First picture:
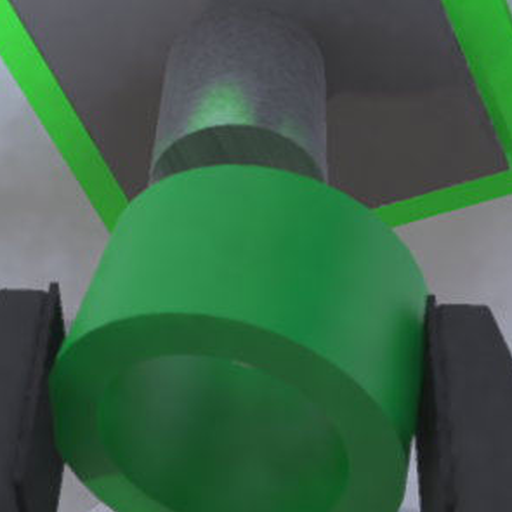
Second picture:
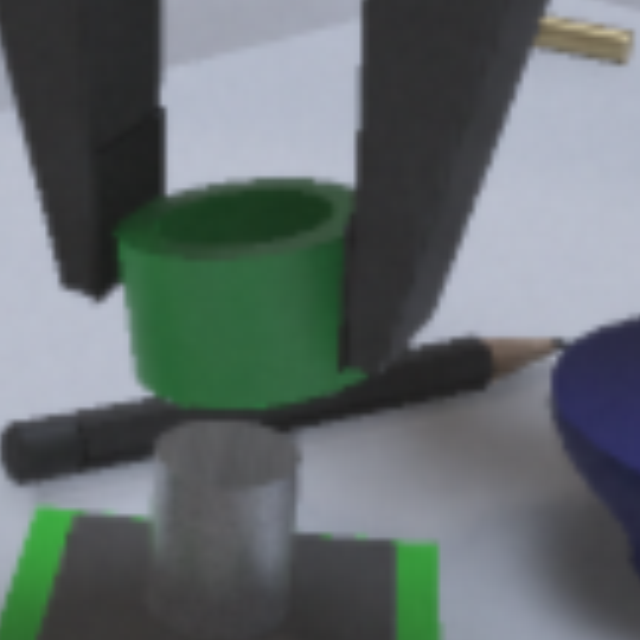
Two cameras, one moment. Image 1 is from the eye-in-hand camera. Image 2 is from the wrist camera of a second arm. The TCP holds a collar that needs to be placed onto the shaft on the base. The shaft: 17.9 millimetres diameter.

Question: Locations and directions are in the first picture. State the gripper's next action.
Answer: Tilt the collar's back end 10° right, pivoting on its leading end. Move the collar 3 mm left. Then slide it straight on.
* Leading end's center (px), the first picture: (264, 291)
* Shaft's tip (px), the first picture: (237, 195)
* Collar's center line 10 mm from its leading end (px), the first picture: (241, 373)
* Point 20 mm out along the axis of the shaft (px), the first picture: (227, 343)
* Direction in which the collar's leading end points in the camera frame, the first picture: [0.26, -0.55, 0.80]
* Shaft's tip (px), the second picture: (228, 452)
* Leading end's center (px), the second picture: (259, 359)
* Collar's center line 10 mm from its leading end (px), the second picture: (251, 280)
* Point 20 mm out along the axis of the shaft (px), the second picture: (240, 302)
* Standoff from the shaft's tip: 13 mm
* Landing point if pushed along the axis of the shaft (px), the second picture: (251, 459)
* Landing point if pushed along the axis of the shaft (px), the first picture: (268, 196)
